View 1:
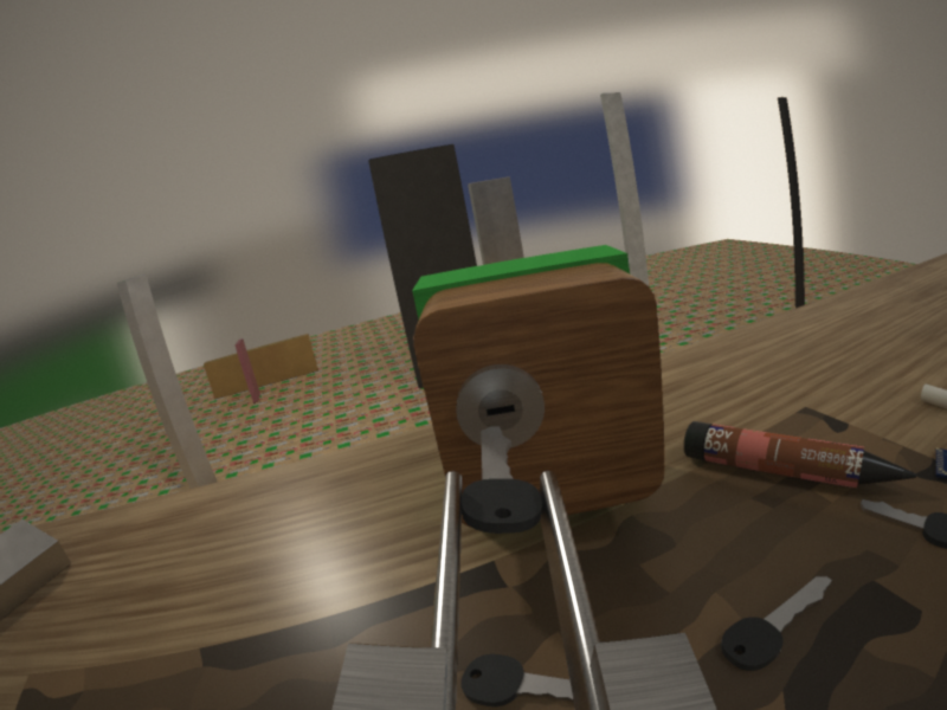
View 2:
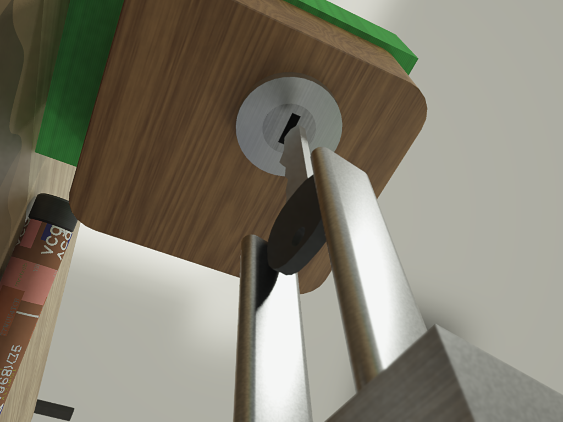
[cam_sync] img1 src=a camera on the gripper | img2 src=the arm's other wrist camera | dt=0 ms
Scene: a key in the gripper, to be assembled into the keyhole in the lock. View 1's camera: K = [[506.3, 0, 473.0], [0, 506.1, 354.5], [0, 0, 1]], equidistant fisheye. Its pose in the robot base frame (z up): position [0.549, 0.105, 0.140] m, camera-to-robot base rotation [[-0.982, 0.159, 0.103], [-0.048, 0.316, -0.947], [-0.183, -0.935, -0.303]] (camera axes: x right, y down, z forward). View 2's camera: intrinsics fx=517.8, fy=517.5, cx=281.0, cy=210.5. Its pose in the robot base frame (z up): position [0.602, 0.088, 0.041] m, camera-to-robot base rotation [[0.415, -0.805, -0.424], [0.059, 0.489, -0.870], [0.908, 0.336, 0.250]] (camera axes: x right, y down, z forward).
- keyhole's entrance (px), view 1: (500, 410)
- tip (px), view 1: (495, 429)
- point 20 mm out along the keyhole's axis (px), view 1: (504, 438)
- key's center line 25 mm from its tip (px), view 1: (498, 470)
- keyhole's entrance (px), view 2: (289, 129)
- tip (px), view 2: (290, 135)
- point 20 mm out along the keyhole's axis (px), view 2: (293, 161)
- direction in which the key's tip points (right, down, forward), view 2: [-0.04, -0.53, 0.85]
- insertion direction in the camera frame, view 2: [-0.04, -0.53, 0.85]
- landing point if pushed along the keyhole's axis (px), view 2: (288, 119)
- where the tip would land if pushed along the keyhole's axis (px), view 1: (493, 415)
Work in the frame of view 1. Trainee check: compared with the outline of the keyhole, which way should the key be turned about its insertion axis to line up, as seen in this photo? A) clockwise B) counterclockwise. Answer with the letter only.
B
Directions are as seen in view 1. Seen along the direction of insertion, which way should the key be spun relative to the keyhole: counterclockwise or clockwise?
It should be spun counterclockwise.
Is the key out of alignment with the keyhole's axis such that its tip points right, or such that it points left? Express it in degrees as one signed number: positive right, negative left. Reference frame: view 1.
0.0
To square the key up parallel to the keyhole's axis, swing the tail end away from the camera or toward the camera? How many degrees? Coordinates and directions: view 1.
0.0 degrees
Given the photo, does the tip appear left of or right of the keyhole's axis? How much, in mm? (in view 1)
2.4 mm left
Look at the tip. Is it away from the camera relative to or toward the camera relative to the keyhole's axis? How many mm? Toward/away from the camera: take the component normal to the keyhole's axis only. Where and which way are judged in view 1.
1.5 mm away
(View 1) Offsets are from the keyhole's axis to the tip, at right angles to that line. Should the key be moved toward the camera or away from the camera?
toward the camera
